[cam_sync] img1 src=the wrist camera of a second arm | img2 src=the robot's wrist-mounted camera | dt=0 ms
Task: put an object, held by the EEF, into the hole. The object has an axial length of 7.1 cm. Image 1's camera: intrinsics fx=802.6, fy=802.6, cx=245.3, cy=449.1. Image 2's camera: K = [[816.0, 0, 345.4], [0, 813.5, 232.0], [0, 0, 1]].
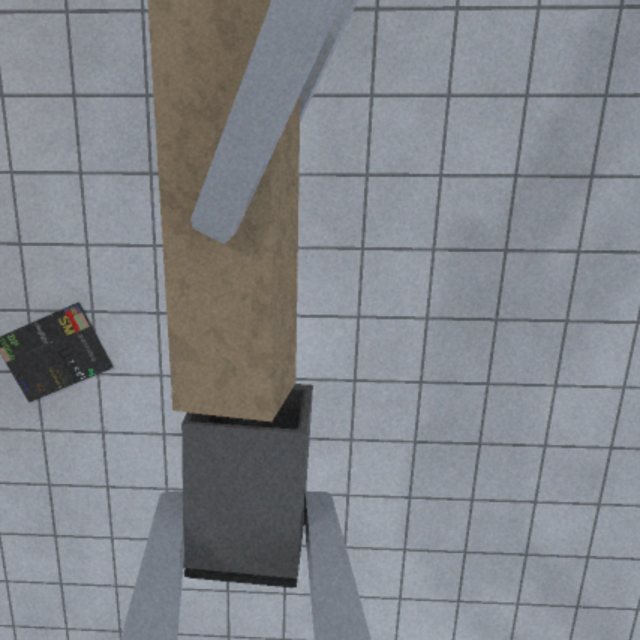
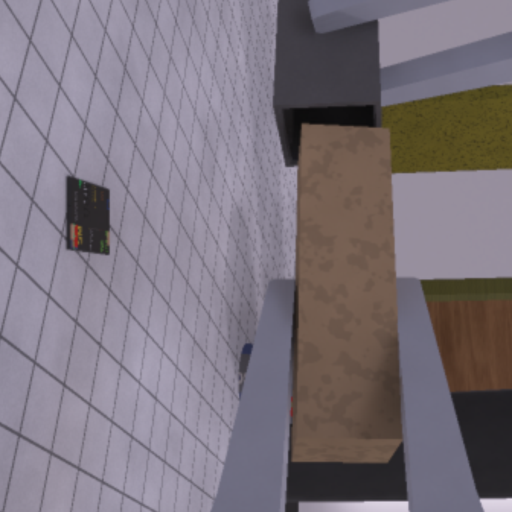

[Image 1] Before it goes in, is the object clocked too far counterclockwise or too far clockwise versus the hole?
clockwise

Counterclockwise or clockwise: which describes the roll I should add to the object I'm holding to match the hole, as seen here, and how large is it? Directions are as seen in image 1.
Counterclockwise, 9°.

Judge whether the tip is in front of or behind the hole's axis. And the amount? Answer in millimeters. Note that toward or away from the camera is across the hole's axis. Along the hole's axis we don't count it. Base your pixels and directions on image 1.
In front, 2.1 mm

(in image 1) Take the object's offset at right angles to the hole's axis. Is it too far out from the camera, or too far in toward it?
Too far in toward the camera, 2.1 mm.

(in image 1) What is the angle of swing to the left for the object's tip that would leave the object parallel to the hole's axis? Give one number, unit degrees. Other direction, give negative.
2

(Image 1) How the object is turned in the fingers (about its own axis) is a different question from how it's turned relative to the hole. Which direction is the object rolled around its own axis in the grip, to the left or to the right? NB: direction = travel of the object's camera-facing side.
Left
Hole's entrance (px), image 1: (251, 403)
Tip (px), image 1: (236, 396)
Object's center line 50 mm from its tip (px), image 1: (230, 133)
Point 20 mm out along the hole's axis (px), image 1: (253, 309)
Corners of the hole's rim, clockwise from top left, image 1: (210, 380), (304, 387), (297, 428), (192, 420)
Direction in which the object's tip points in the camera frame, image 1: [0.01, 0.89, 0.46]
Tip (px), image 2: (341, 150)
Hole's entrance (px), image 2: (330, 135)
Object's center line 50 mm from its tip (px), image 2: (343, 348)
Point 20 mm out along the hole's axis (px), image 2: (330, 207)
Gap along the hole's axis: 2.4 mm
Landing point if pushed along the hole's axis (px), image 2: (341, 142)
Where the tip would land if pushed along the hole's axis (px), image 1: (236, 406)
